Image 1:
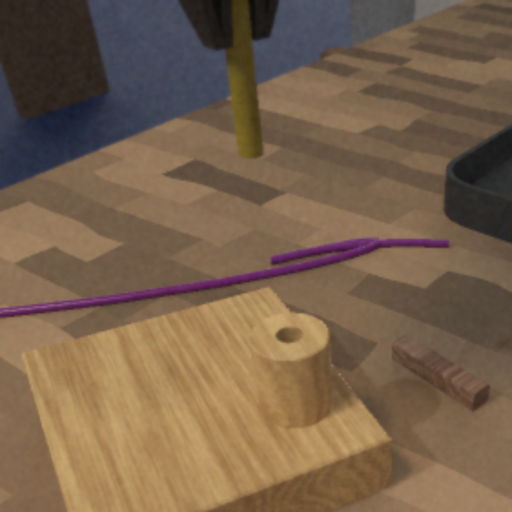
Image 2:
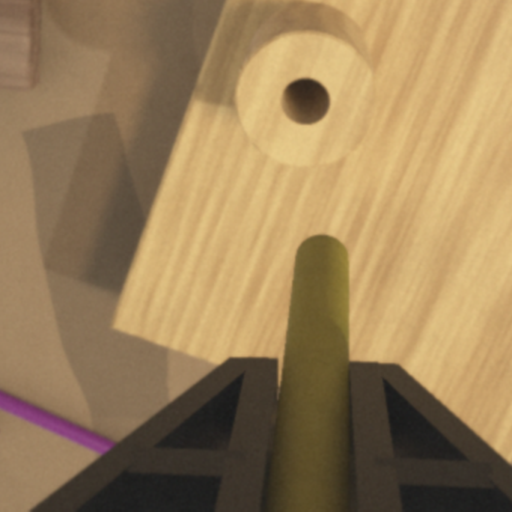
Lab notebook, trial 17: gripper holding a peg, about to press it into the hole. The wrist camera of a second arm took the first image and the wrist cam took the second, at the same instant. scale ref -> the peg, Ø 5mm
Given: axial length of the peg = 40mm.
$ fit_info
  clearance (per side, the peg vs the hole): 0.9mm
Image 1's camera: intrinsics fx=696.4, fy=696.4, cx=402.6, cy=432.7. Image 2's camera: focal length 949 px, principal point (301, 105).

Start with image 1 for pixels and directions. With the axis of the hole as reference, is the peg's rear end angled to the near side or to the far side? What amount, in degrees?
0°
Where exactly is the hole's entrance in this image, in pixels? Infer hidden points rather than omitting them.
(289, 334)
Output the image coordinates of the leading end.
(251, 153)
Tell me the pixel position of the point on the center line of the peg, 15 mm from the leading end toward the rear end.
(241, 72)
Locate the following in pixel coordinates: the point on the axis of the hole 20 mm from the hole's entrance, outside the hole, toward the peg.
(281, 261)
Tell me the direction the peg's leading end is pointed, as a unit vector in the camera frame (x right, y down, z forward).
[-0.03, 0.73, 0.69]
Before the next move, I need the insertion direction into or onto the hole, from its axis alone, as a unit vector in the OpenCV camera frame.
[-0.02, 0.72, 0.69]
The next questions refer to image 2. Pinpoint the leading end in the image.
(322, 258)
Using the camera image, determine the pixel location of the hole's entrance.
(305, 101)
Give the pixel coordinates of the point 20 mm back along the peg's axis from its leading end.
(315, 379)
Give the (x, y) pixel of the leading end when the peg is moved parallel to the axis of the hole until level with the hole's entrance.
(325, 118)
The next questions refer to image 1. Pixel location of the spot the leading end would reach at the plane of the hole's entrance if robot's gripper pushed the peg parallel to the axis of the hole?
(274, 335)
